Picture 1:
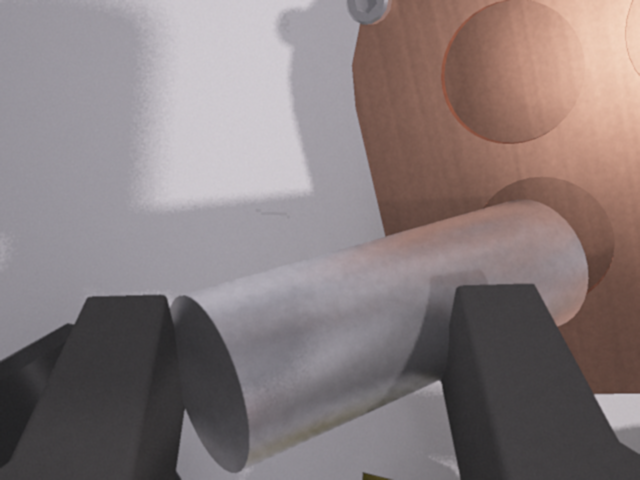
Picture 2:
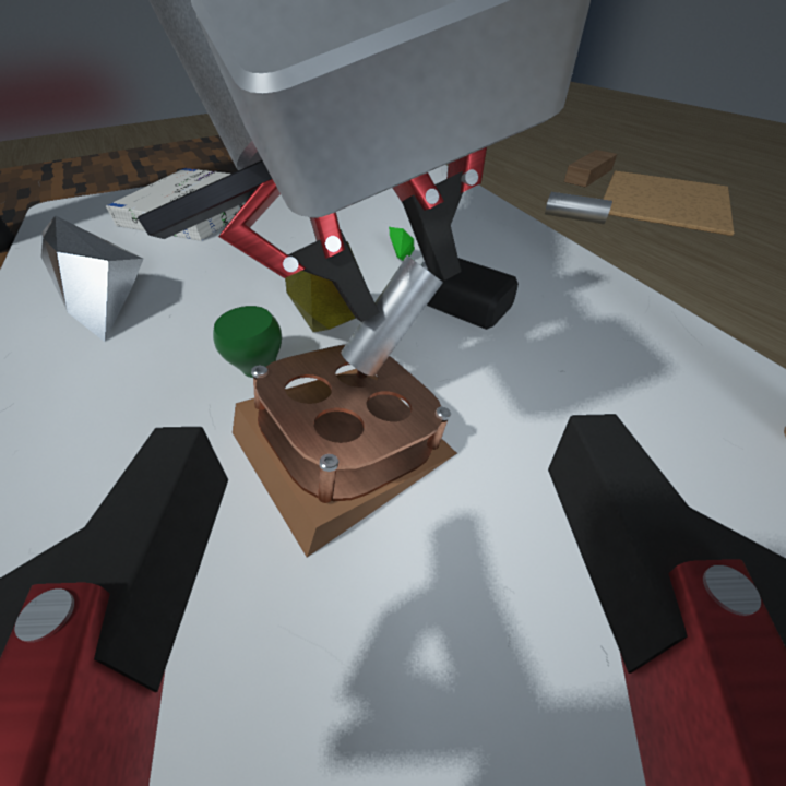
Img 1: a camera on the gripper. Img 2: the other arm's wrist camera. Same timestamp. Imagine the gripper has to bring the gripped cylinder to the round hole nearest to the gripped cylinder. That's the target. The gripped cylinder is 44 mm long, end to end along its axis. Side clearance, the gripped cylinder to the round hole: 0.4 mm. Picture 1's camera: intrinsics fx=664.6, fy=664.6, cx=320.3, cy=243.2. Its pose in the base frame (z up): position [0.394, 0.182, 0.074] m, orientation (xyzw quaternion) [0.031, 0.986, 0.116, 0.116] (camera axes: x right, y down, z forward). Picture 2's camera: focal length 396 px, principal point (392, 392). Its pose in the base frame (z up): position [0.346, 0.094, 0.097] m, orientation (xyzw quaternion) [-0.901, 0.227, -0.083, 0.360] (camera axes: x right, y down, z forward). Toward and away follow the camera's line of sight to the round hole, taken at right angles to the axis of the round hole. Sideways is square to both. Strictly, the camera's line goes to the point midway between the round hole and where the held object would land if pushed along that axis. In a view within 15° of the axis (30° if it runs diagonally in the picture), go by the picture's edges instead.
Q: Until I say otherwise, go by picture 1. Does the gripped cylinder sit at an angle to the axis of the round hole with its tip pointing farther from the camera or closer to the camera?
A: closer
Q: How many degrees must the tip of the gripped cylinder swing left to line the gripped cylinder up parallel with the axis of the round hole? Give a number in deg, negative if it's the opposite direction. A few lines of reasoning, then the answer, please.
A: Tip at (529, 264)
30 mm back along its center line: (332, 336)
If it were straight, that would be at (472, 369)
The difference has a component of 145.9 px left
At about 10.91 px/mm, that's 145.9 / 10.91 = 13.4 mm
Its rear end leans asin(13.4 / 30) = 27° that way, so its tip points right
Final answer: 27
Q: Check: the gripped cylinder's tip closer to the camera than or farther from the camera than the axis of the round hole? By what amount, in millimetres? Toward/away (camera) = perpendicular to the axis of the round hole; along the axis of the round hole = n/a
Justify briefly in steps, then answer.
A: Picture 1: tip at (529, 264), round hole at (541, 242)
Picture 2: tip at (358, 362), round hole at (357, 374)
Let g be the gap along the axis, d the offset away from picture 1's camera, and s the offset to the right in picture 1
s ≈ 0.0 mm
In picture 1 it looks 3.0 mm out along the axis: 0.3 g + 0.95 d = 3.0
In picture 2 it looks 4.5 mm out along the axis: 0.81 g + 0.59 d - 0.03 s = 4.5
Solving: g = 4.2 mm, d = 1.8 mm
Final answer: 1.8 mm farther
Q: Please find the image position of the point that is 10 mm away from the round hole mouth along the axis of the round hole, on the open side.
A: (528, 266)
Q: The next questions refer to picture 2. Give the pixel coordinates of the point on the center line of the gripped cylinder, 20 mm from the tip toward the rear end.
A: (387, 322)
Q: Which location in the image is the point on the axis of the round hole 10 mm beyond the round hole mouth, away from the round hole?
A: (360, 353)
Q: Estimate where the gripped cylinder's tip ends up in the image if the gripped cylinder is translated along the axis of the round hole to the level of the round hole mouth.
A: (357, 371)
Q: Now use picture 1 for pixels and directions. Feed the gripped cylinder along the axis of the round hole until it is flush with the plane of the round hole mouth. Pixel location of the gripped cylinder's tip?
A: (534, 254)
